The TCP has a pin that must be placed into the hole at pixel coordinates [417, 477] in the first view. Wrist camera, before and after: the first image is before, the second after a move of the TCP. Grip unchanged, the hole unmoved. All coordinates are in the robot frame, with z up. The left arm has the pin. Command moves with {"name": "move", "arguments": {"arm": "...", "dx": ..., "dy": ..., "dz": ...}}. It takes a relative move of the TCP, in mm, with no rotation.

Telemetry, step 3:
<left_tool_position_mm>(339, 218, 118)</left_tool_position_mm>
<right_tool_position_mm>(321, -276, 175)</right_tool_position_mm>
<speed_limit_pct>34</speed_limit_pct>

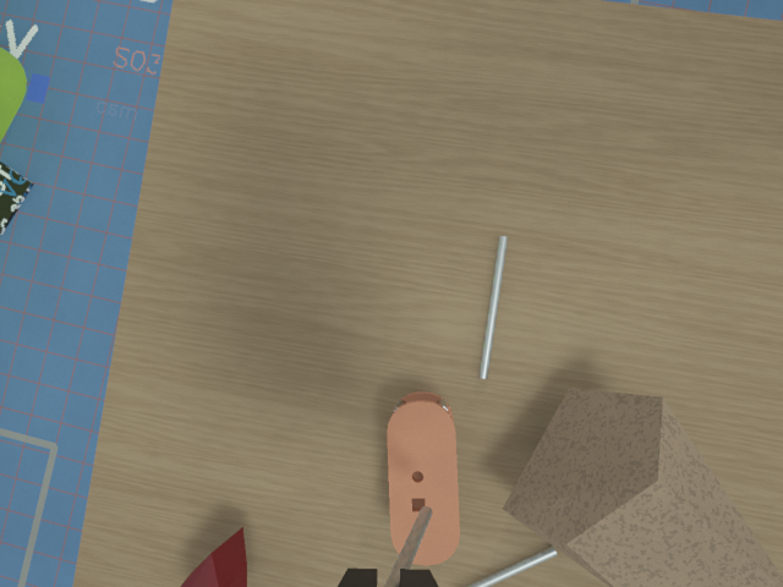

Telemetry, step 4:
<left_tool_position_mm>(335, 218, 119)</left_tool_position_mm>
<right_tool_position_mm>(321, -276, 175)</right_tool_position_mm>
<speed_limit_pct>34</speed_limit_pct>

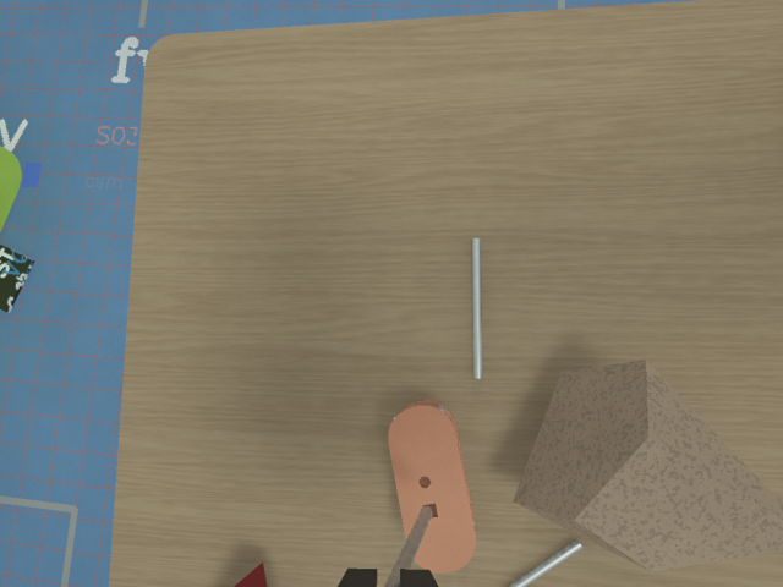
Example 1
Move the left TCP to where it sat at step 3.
{"name": "move", "arguments": {"arm": "left", "dx": 4, "dy": 0, "dz": -1}}
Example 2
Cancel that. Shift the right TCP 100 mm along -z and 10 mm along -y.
{"name": "move", "arguments": {"arm": "right", "dx": 0, "dy": -10, "dz": -100}}
